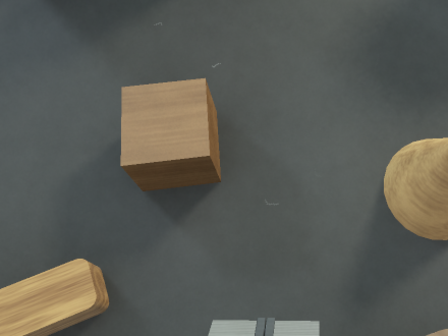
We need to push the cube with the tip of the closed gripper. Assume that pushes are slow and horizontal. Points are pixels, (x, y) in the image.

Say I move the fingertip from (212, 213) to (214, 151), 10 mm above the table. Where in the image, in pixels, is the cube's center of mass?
(173, 136)

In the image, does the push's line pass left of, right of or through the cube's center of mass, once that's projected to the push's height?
Right of it

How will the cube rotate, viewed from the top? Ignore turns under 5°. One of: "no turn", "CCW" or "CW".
CCW
